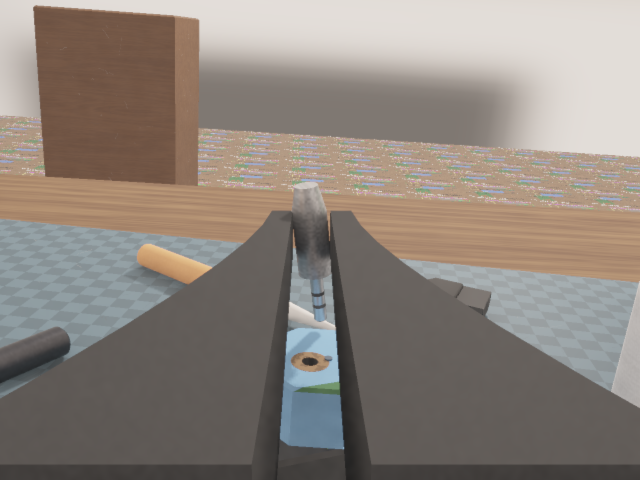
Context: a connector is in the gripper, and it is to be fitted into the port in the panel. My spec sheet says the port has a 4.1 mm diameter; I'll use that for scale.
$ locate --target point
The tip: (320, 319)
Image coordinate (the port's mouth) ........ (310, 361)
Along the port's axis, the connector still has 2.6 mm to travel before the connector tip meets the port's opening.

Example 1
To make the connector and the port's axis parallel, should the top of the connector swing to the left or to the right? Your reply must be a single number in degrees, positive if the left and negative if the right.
-10
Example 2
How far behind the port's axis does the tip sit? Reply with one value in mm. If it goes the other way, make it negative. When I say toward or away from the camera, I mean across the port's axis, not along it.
18.1
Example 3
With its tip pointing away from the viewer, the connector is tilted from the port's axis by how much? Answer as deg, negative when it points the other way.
3
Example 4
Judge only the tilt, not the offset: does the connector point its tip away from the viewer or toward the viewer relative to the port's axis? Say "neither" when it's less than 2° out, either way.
Away
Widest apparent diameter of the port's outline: 17 px
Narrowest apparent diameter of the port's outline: 9 px
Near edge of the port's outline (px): (309, 365)
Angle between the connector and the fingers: 86°
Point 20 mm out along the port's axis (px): (315, 285)
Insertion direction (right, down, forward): [-0.07, 0.95, 0.32]
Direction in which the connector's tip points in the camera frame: [0.10, 0.93, 0.37]
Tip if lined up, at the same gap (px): (310, 352)
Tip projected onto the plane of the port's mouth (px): (320, 328)
